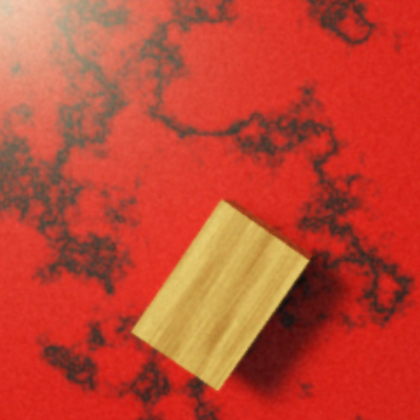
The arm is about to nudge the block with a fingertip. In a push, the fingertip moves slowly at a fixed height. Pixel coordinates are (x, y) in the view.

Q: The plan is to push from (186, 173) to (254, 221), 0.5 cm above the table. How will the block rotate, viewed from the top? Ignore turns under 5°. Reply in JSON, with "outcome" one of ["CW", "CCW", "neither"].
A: {"outcome": "CW"}
